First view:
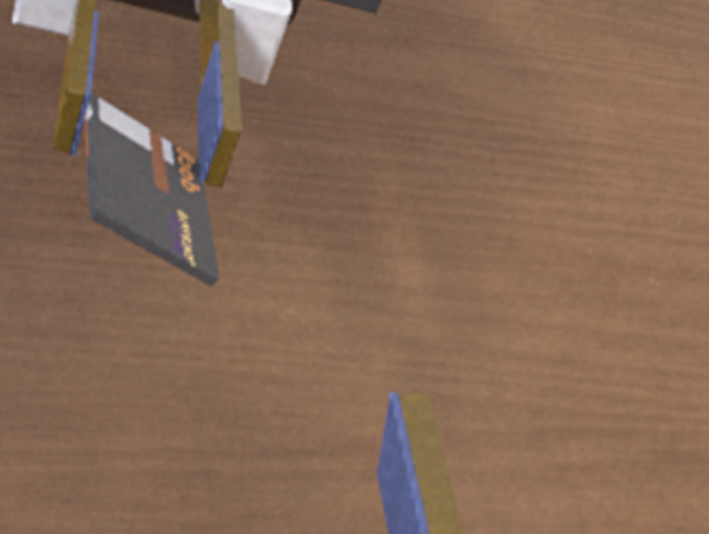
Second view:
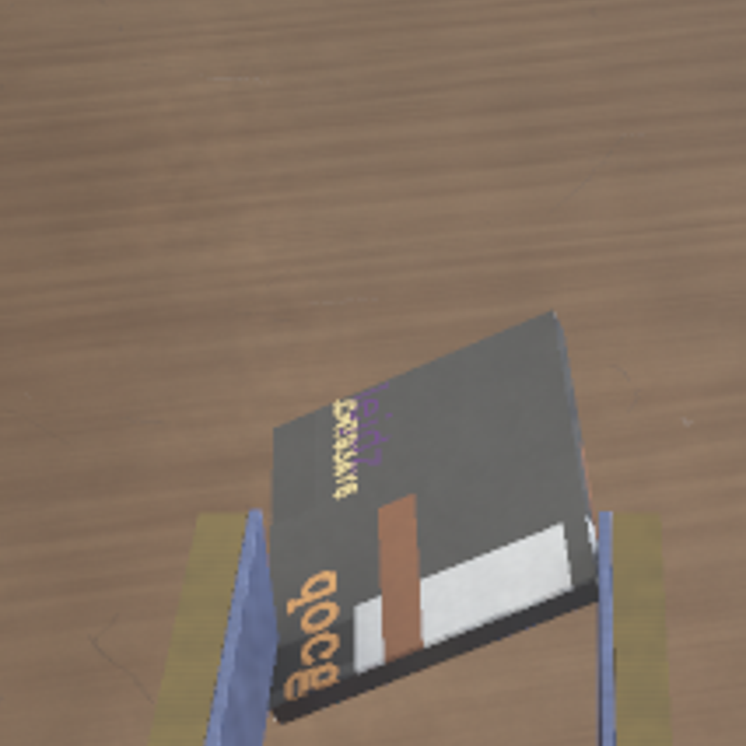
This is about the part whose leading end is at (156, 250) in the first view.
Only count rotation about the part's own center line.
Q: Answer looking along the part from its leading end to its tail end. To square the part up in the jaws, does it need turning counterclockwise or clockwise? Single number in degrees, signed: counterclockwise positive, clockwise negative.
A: 23
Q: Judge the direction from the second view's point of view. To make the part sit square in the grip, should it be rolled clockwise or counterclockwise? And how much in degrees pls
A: 23° clockwise
